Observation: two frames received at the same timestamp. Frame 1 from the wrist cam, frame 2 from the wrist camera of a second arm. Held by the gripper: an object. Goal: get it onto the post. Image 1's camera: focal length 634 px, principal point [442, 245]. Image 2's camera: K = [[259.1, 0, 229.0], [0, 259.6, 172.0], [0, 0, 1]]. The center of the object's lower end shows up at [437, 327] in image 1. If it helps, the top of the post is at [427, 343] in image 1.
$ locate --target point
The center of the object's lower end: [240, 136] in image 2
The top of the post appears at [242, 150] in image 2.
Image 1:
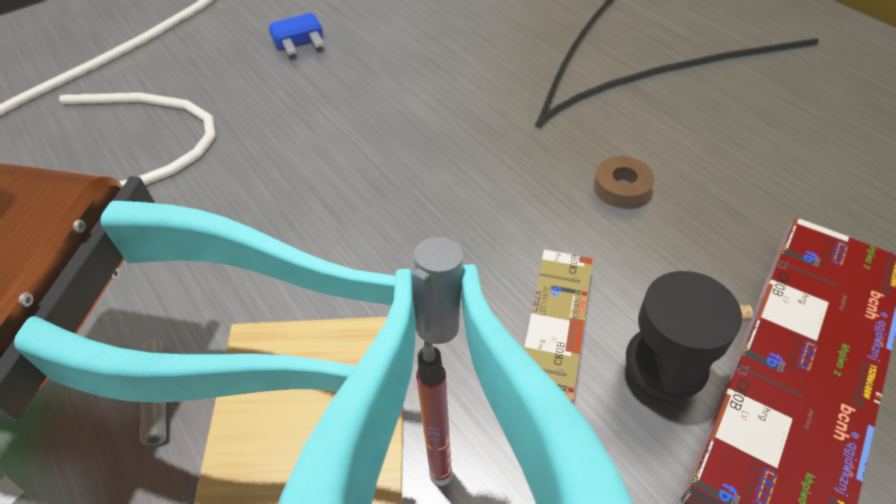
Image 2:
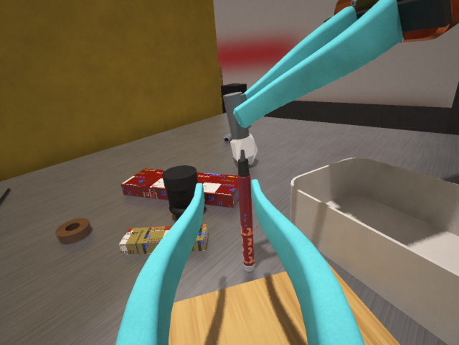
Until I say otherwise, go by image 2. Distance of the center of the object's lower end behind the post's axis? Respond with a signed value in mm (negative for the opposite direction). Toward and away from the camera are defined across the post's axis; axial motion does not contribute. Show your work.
Image 2: bottom at [240, 136], post at [242, 150]
Image 1: bottom at [437, 327], post at [427, 343]
Let g be the gap along the axis, d the offset away from image 2's camera, and s the offset to the right in image 2
s ≈ -0.7 mm
In image 2 it looks 9.7 mm out along the axis: 0.94 g + 0.33 d = 9.7
In image 1 it looks 3.2 mm across the axis (right is positive): 0.93 d - 0.35 s = 3.2
Solving: g = 9.2 mm, d = 3.2 mm
Answer: 3.2
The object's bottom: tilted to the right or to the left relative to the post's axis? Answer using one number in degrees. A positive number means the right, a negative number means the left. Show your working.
Bottom at [240, 136]
30 mm back along its center line: [232, 94]
If it were straight, that would be at [238, 93]
The difference has a component of 5.9 px to the left
At about 1.48 px/mm, that's 5.9 / 1.48 = 4.0 mm
Its top leans asin(4.0 / 30) = 8° that way, so its bottom points to the right
Answer: 8
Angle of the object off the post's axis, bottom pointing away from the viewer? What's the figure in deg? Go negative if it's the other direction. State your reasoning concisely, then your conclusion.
If it were straight, the object would be seen about 74° from end-on
It's seen about 75° from end-on
Its top leans 75 - 74 = 1° away from the viewer, so its bottom points toward the viewer
Answer: -1
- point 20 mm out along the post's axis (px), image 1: [424, 306]
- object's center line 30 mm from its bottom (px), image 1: [438, 254]
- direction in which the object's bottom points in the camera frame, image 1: [-0.02, 0.73, 0.68]
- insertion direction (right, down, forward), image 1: [0.03, 0.64, 0.77]
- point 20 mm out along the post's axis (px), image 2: [240, 122]
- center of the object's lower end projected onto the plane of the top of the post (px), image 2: [241, 148]
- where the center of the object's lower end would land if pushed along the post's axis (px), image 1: [438, 343]
